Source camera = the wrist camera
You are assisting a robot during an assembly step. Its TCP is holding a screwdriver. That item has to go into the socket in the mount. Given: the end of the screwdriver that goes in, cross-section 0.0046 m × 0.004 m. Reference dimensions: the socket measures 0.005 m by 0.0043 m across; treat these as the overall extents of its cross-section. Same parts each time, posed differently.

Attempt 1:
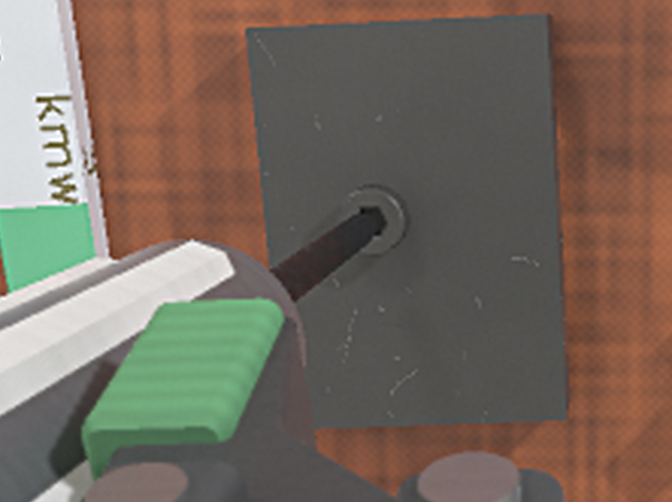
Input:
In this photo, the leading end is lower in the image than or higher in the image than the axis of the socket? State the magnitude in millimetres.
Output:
0 mm

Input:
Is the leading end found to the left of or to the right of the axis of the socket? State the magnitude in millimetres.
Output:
0 mm

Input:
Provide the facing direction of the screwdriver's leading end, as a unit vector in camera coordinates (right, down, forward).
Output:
[0.04, -0.25, 0.97]

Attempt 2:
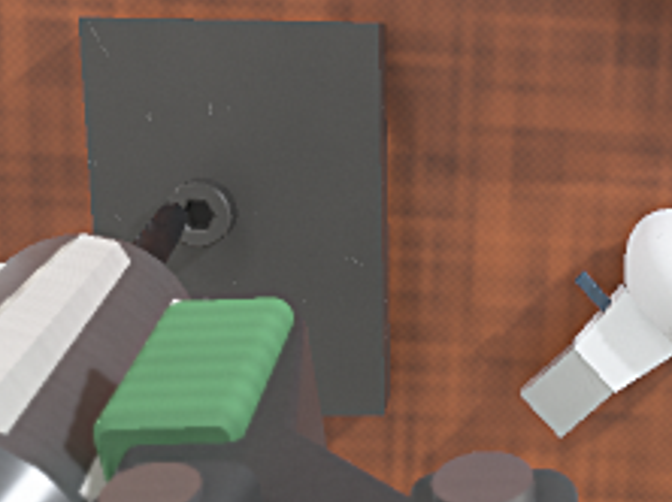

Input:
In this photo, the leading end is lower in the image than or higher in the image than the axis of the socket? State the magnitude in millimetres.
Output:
Higher, 1 mm

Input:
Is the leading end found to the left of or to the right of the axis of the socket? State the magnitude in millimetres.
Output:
Left, 1 mm

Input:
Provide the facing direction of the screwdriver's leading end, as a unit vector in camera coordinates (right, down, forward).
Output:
[-0.17, -0.26, 0.95]

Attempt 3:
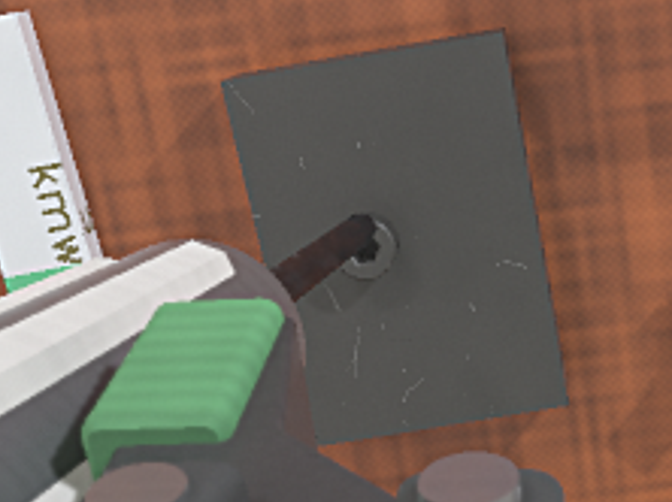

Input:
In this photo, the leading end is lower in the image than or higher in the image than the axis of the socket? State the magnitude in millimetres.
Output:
Higher, 7 mm

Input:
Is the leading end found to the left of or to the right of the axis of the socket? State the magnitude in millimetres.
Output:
Right, 2 mm

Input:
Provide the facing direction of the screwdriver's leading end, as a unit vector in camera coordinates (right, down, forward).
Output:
[0.04, -0.25, 0.97]

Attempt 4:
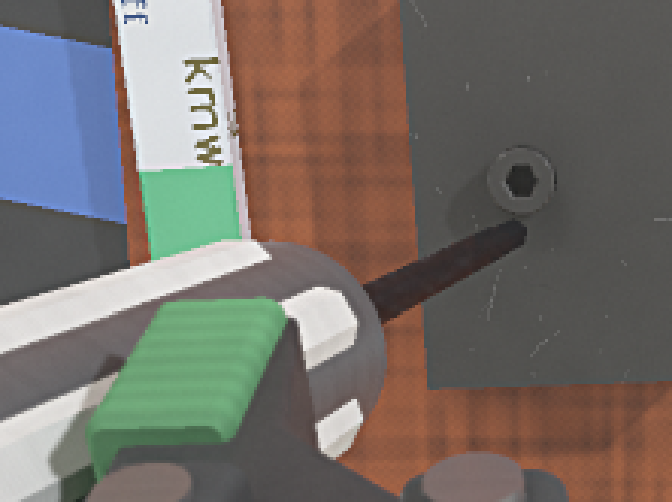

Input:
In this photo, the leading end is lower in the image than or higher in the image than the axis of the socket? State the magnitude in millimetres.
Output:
Lower, 6 mm

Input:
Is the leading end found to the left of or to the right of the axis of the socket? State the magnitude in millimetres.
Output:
0 mm

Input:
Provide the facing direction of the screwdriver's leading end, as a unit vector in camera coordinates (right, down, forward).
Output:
[0.22, -0.24, 0.95]

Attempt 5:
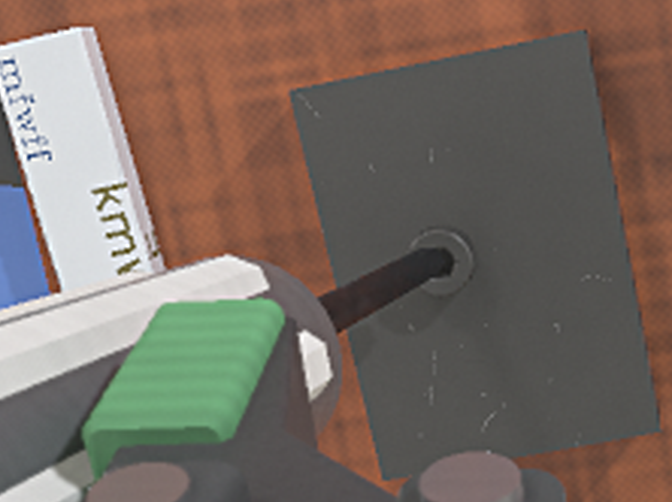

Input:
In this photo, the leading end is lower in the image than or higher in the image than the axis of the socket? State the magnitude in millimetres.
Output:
Higher, 1 mm

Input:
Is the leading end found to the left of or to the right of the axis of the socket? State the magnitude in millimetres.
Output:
Left, 1 mm

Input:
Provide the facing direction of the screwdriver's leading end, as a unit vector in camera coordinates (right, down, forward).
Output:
[0.12, -0.21, 0.97]

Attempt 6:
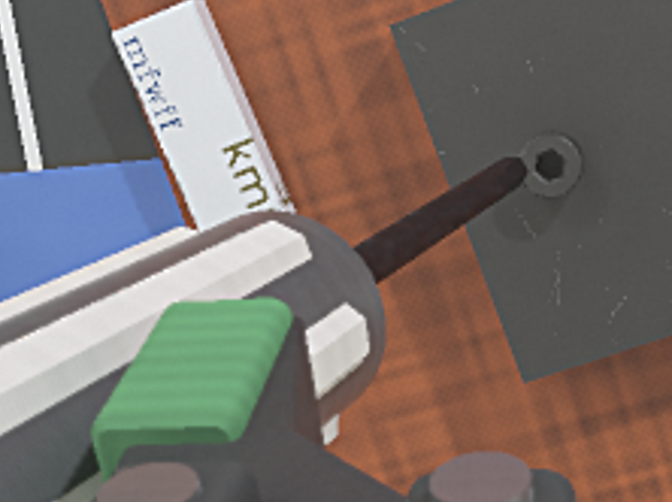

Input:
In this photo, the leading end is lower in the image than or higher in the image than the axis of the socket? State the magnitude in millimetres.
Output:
Higher, 2 mm

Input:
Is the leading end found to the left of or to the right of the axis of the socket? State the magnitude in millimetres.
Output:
Left, 3 mm

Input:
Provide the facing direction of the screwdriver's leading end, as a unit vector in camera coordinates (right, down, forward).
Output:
[0.22, -0.31, 0.92]

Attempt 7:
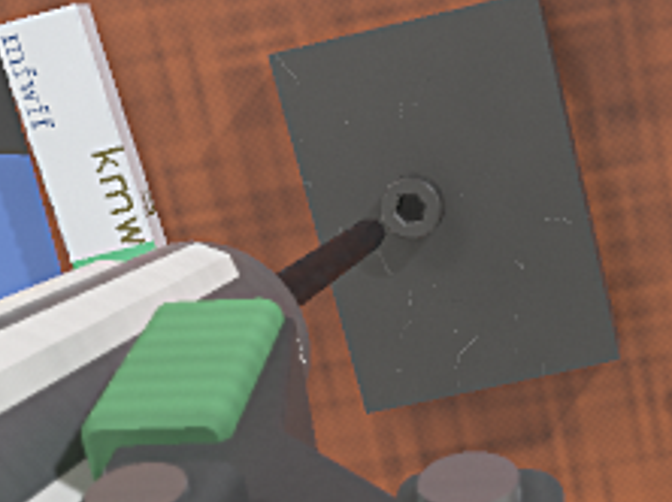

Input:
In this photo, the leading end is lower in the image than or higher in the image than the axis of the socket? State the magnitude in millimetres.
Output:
0 mm

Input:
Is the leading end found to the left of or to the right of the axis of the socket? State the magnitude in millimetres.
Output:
Left, 2 mm

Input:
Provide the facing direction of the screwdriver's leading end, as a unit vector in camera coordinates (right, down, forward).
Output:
[0.05, -0.24, 0.97]
